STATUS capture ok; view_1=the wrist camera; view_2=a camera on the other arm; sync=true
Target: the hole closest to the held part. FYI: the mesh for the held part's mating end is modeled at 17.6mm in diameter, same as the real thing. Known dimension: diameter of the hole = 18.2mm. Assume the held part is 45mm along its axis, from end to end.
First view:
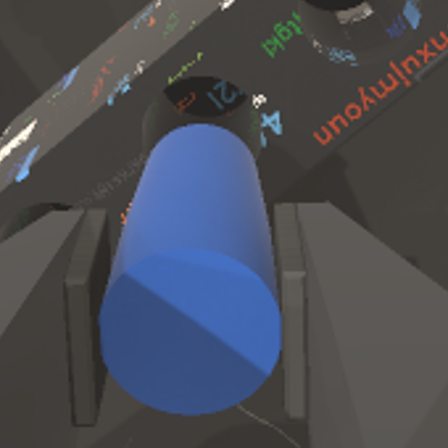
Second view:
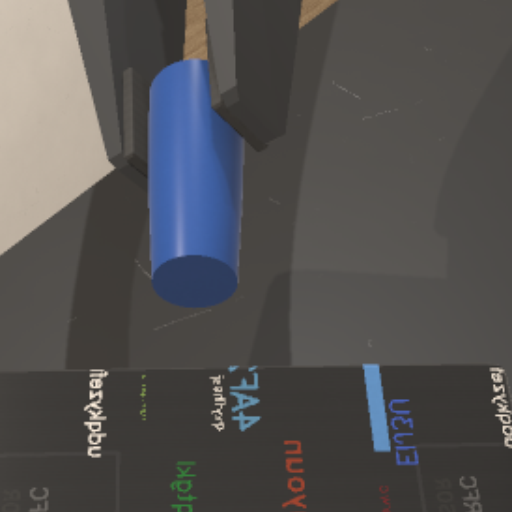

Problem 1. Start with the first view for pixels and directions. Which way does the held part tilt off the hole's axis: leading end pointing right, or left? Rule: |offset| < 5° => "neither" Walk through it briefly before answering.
Leading end at (201, 177)
30 mm back along its center line: (194, 270)
If it were straight, that would be at (195, 256)
The difference has a component of 0.2 px left
At about 8.98 px/mm, that's 0.2 / 8.98 = 0.0 mm
Its tail end leans asin(0.0 / 30) = 0° that way
Final answer: neither
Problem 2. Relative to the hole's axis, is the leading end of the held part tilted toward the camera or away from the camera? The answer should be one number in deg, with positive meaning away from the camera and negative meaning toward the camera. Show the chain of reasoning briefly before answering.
Leading end at (201, 177)
30 mm back along its center line: (194, 270)
If it were straight, that would be at (195, 256)
The difference has a component of 13.8 px away from the camera
At about 8.43 px/mm, that's 13.8 / 8.43 = 1.6 mm
Its tail end leans asin(1.6 / 30) = 3° that way, so its leading end points toward the camera
Final answer: -3
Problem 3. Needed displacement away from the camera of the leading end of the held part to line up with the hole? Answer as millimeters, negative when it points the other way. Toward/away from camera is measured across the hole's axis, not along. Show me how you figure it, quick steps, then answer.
The first view: leading end at (201, 177), hole at (202, 135)
The second view: leading end at (194, 282), hole at (204, 406)
Let g be the gap along the axis, d the offset away from the first view's camera, and s the offset to the right in the first view
s ≈ 0.3 mm
In the first view it looks 5.6 mm out along the axis: 0.27 g + 0.96 d = 5.6
In the second view it looks 21.4 mm out along the axis: 0.88 g - 0.35 d - 0.31 s = 21.4
Solving: g = 24.1 mm, d = -0.9 mm
Final answer: 0.9
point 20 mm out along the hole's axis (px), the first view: (199, 174)
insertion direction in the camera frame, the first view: [0.00, -0.26, 0.97]
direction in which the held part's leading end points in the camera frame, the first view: [0.01, -0.31, 0.95]
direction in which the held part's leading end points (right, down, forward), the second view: [0.02, 0.86, -0.51]
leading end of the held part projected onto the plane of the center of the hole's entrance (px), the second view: (199, 405)
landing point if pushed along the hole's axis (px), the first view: (204, 129)
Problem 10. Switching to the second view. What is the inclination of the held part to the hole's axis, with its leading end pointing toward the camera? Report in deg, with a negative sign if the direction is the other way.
2
